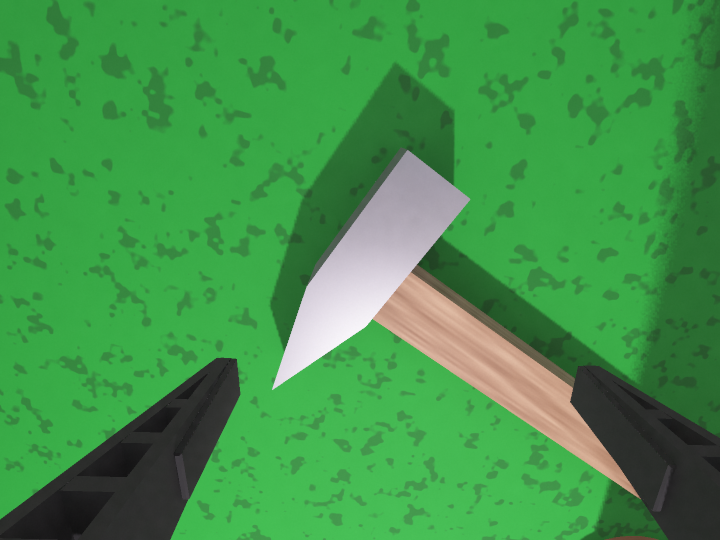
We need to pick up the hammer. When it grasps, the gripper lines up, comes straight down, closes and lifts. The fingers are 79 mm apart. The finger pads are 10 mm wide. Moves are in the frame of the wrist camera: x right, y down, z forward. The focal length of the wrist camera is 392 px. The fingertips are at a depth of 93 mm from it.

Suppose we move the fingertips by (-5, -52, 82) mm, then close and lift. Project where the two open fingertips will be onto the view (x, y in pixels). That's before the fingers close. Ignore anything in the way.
(285, 209) and (462, 212)

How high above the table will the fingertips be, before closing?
11 mm

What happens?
It swings in the fingers, since they grip too far from its center of mass.

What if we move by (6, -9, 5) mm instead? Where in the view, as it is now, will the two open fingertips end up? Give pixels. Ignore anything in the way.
(267, 333) and (584, 339)

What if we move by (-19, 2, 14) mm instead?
(184, 369) and (473, 375)
